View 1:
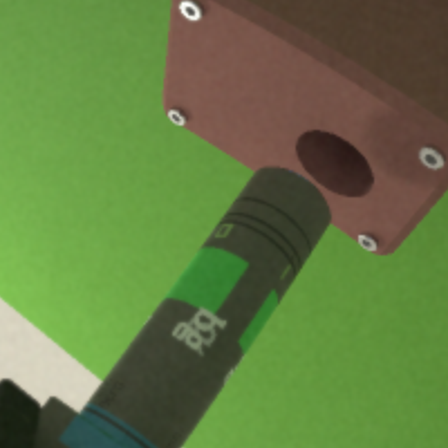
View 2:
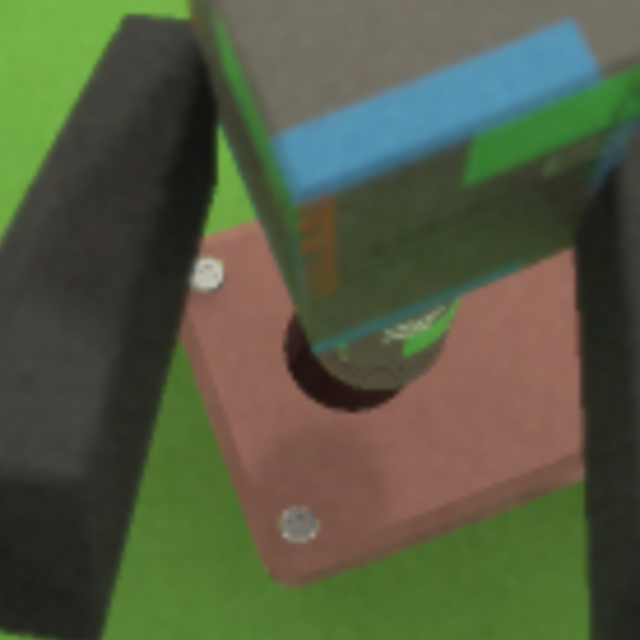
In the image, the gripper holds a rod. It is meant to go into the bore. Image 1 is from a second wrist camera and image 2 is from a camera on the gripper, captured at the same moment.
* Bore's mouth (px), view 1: (334, 164)
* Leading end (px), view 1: (293, 196)
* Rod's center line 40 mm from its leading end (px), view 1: (163, 385)
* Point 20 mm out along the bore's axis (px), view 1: (278, 244)
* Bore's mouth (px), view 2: (351, 346)
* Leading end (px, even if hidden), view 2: (377, 323)
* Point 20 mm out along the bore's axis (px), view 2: (356, 306)
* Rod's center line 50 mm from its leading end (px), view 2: (389, 190)
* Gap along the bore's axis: 0.0110 m
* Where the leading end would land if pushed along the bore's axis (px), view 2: (373, 344)
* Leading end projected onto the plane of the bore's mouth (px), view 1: (323, 154)
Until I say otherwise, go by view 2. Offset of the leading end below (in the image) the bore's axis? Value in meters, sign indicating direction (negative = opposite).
-0.0003
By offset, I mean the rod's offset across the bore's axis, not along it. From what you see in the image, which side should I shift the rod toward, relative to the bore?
The left
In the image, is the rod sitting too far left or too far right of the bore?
Right
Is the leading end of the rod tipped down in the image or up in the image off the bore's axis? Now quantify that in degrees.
Up, 1°
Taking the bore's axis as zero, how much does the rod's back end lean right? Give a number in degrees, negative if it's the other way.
-1
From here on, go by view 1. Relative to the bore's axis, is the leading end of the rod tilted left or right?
Left
